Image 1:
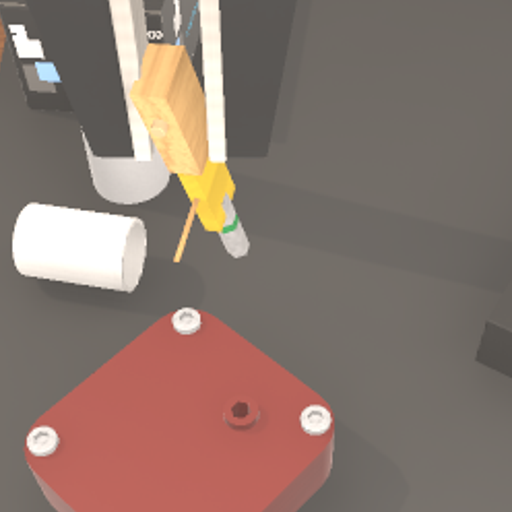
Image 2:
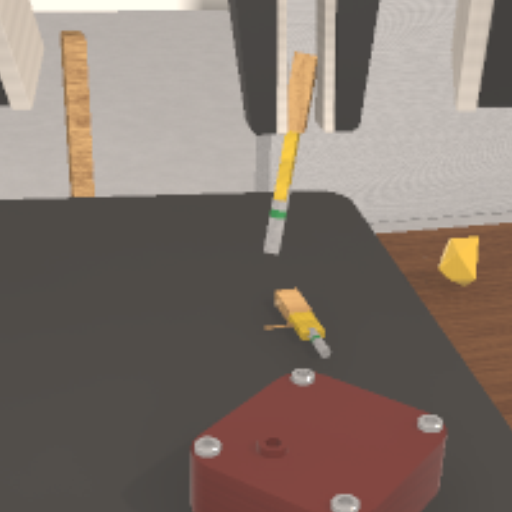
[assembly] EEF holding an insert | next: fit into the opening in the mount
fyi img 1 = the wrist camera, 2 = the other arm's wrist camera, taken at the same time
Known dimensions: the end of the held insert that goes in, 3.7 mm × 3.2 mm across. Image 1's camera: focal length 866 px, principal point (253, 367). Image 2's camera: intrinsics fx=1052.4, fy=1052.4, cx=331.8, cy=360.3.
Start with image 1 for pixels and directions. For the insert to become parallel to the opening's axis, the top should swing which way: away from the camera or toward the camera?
away
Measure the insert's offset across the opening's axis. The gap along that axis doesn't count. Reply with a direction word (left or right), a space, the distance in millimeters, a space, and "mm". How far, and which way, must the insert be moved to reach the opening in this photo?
left 2.1 mm
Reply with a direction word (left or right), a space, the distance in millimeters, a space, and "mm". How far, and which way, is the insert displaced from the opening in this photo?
right 2.1 mm
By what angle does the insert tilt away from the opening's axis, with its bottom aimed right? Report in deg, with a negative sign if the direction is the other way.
11
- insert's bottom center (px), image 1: (238, 248)
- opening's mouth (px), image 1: (240, 410)
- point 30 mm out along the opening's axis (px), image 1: (232, 323)
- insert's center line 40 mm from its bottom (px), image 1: (161, 80)
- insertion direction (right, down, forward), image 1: [0.04, 0.56, 0.83]
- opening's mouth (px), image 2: (273, 442)
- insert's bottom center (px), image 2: (271, 252)
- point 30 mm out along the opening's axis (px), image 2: (277, 331)
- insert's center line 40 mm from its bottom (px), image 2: (305, 62)
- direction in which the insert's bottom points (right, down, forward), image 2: [-0.19, 0.94, 0.27]
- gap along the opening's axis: 49.5 mm
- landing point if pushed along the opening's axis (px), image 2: (264, 443)
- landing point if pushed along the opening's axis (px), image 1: (250, 408)
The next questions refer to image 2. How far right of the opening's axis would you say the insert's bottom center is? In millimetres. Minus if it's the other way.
-2.0
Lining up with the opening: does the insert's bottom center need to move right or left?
right
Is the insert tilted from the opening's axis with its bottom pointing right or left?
left
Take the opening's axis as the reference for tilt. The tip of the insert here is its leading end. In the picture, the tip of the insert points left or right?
left
